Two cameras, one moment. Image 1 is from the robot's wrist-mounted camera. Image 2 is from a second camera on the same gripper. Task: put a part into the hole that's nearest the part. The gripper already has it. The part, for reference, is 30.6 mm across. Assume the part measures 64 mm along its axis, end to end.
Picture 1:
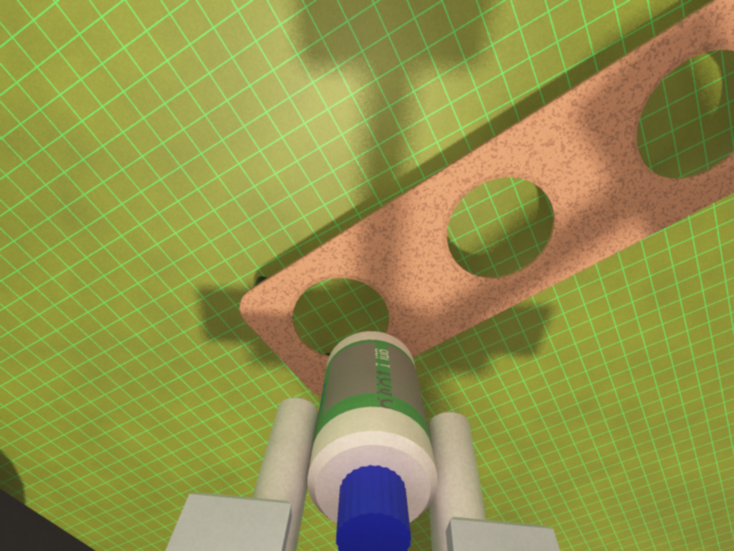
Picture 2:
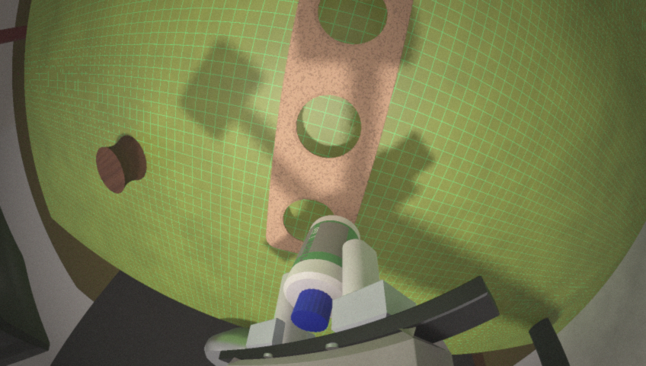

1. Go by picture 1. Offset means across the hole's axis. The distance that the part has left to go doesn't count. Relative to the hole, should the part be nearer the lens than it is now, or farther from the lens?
Nearer
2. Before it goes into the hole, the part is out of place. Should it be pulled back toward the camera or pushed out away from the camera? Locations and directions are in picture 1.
Pulled back
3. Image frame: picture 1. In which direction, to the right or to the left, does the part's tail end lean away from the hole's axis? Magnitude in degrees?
Left, 1°
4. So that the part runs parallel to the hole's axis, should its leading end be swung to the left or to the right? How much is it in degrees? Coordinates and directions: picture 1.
Left, 1°
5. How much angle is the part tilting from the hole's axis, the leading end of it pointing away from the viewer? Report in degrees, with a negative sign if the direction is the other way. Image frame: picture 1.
8
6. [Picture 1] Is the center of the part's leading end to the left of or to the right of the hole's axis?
Right
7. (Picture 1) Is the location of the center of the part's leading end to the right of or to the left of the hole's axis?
Right
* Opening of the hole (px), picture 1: [341, 322]
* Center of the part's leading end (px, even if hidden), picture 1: [370, 367]
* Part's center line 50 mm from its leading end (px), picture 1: [372, 485]
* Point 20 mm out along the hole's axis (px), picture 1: [338, 358]
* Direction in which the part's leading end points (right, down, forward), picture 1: [0.00, -0.33, 0.94]
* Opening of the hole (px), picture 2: [309, 223]
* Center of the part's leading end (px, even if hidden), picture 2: [334, 235]
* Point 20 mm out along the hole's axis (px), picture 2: [304, 244]
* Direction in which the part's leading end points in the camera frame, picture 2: [0.20, -0.36, 0.91]
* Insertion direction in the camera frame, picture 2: [0.09, -0.44, 0.90]
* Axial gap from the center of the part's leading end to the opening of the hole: 0.009 m
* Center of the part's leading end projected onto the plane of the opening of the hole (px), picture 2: [335, 227]
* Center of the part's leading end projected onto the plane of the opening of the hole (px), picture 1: [369, 352]
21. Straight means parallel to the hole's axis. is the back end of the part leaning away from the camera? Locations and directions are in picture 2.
no
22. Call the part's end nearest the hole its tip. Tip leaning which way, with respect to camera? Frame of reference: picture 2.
Away from the camera.
